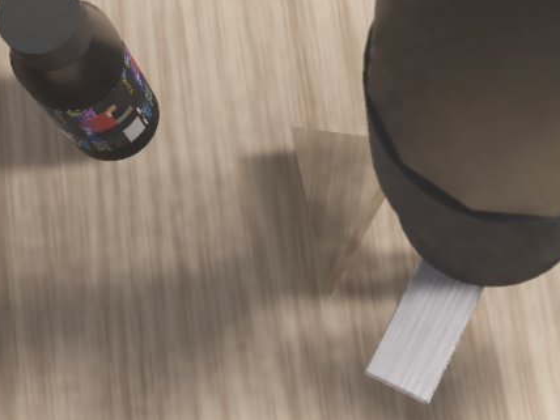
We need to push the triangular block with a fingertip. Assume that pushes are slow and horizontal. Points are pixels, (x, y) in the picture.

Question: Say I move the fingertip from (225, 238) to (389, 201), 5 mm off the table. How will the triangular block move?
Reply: It slides, and turns counterclockwise by about 40° (seen from above).
